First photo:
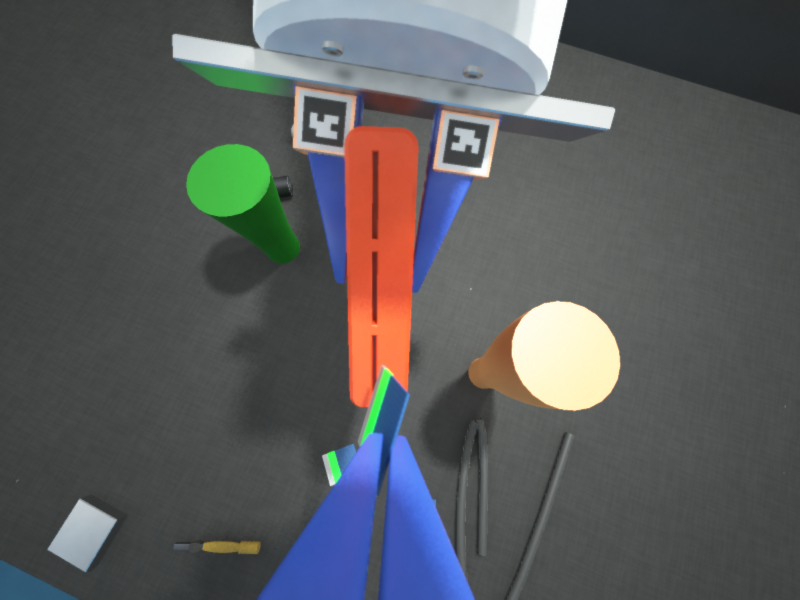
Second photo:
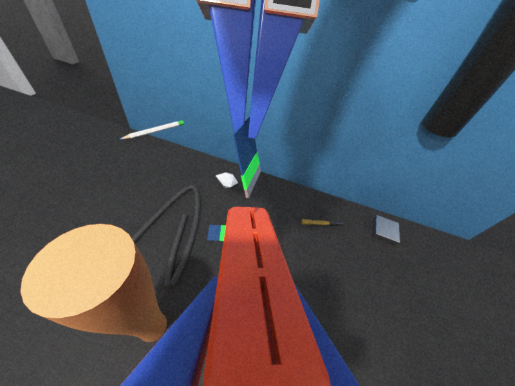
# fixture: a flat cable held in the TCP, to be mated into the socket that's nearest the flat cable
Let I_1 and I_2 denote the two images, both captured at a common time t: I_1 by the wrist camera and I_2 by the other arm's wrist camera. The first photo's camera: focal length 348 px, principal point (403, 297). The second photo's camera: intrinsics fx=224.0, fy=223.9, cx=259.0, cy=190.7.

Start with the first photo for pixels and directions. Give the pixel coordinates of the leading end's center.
(371, 403)
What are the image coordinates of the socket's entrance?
(373, 368)
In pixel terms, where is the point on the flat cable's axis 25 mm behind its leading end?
(392, 443)
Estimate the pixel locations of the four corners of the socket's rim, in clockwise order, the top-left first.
(371, 335), (376, 336), (376, 397), (371, 397)
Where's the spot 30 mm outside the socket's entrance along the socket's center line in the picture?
(367, 433)
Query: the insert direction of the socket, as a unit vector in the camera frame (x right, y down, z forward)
[-0.02, -0.34, 0.94]
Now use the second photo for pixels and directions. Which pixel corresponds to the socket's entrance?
(252, 218)
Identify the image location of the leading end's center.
(254, 183)
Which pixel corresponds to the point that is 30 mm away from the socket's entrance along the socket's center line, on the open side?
(256, 148)
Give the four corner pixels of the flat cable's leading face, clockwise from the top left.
(258, 171), (260, 171), (248, 197), (246, 197)
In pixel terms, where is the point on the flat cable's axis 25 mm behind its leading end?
(243, 126)
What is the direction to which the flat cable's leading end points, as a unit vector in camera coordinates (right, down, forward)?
[0.16, 0.84, 0.52]
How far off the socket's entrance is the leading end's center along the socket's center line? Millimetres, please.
15 mm
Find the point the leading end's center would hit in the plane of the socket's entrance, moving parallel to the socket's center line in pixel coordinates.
(252, 216)
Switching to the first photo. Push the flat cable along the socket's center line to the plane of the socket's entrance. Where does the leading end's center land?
(374, 374)
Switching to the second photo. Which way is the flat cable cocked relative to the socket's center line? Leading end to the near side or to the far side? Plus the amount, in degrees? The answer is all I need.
far side, 18.2°
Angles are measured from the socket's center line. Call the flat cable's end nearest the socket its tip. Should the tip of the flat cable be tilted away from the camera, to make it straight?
No
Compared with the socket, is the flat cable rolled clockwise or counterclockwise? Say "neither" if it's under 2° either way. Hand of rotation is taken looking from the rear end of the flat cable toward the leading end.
clockwise
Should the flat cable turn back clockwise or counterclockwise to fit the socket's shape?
counterclockwise
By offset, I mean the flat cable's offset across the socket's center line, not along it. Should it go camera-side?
Yes.
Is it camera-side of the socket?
No.
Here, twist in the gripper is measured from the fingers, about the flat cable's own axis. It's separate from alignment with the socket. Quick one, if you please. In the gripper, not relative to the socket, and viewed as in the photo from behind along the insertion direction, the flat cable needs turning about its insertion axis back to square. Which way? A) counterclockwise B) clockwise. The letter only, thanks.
A
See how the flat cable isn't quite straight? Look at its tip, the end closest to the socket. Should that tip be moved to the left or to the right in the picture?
Left
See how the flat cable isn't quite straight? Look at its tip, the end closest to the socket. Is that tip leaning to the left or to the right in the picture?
Right
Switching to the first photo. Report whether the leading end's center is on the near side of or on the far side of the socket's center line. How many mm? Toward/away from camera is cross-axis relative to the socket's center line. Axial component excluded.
far side, 2 mm
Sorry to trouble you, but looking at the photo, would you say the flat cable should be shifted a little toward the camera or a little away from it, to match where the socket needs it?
toward
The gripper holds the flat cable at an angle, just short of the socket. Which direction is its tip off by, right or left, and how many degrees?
Left, 12.4 degrees
